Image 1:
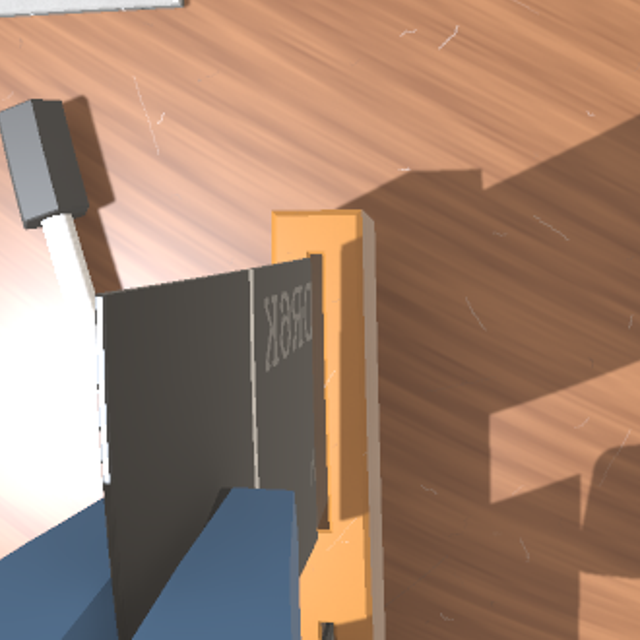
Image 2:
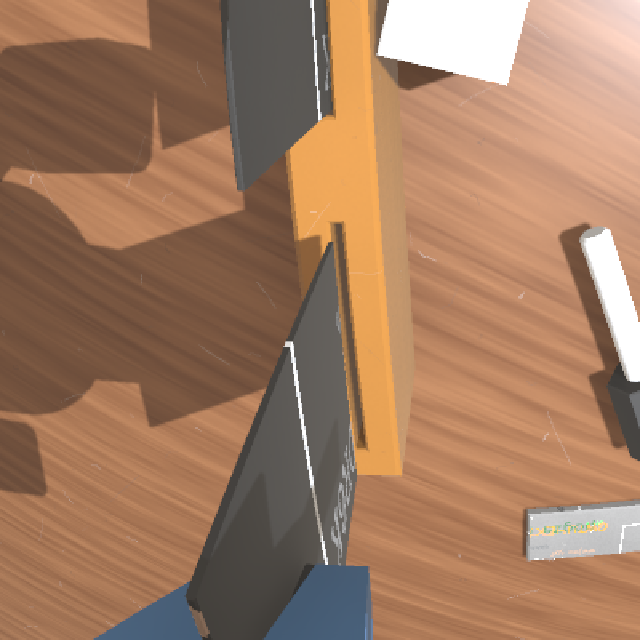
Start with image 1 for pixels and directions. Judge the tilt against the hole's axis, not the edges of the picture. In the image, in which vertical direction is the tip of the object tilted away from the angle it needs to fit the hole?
Up

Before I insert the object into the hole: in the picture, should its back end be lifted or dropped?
Lifted

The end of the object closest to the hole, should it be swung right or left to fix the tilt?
It should be swung left.

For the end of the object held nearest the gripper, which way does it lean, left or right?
left

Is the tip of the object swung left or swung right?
It's swung right.
